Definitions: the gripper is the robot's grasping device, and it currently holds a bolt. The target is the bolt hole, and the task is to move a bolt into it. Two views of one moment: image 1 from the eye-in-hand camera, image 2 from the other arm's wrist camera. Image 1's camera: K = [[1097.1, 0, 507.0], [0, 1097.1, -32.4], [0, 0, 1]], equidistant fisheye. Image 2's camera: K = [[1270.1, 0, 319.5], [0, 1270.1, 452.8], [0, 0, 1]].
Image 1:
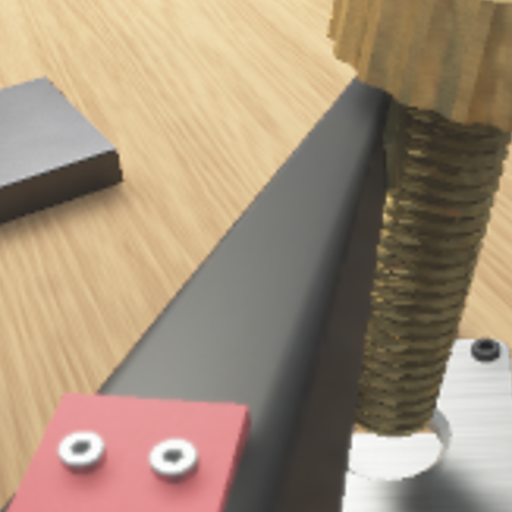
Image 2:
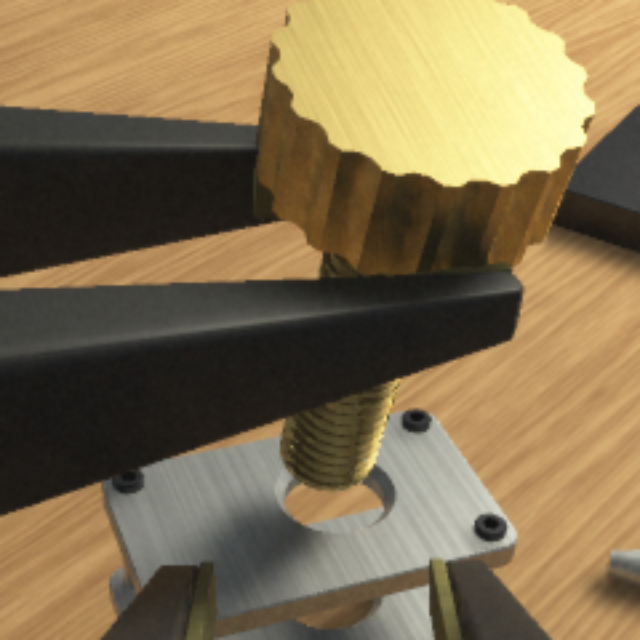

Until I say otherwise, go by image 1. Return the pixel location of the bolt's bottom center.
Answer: (384, 406)
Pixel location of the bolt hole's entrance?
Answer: (388, 435)
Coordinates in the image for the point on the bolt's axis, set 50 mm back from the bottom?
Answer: (438, 192)
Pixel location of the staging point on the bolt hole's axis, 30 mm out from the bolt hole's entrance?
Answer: (376, 321)
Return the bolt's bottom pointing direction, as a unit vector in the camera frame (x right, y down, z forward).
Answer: [-0.24, 0.93, 0.29]
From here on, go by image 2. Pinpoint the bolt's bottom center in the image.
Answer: (326, 454)
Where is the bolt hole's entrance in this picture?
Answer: (335, 491)
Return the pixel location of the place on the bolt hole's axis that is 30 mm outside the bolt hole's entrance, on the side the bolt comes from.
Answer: (344, 376)
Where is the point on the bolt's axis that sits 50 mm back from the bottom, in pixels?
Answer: (374, 284)
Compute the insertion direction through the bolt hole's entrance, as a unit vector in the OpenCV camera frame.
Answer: [-0.05, 0.76, 0.64]
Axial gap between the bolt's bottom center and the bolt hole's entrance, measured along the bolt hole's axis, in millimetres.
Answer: 10.8 mm
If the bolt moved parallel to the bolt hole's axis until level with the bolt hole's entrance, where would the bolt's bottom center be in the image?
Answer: (323, 493)
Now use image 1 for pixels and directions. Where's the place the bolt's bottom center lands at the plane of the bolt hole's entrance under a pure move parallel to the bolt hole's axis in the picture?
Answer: (388, 445)
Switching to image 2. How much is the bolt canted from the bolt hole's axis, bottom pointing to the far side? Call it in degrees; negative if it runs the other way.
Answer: 13
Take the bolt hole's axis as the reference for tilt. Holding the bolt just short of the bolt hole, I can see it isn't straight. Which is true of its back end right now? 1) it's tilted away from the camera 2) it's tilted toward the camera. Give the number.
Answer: 2
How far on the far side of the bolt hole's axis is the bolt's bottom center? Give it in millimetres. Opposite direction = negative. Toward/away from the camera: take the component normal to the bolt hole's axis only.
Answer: -1.1
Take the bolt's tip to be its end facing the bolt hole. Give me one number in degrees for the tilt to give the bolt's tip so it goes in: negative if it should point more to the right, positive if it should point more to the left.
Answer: -7°
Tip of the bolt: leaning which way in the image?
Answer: Left
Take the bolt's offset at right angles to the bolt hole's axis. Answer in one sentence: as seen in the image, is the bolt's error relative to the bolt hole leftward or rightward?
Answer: Its error is leftward.
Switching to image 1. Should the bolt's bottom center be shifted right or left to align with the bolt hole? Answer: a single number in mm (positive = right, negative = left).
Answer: 0.3
